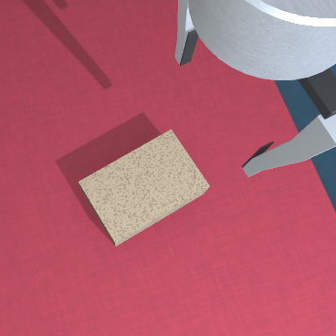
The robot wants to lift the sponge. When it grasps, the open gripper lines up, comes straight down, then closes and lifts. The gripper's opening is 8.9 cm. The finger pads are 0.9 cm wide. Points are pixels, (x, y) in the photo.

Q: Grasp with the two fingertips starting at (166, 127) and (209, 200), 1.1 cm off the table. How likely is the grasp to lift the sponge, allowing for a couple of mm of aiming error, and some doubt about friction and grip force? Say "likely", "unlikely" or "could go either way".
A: could go either way
